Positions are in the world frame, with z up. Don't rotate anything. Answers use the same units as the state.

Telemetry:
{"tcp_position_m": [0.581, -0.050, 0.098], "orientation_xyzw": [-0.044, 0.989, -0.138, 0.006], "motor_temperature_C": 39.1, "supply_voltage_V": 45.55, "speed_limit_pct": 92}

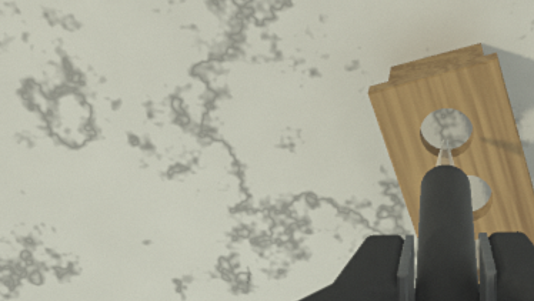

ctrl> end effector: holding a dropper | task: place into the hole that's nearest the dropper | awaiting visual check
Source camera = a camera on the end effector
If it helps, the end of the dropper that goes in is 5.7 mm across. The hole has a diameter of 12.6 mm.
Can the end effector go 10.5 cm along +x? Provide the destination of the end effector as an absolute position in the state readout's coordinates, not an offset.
[0.686, -0.050, 0.098]
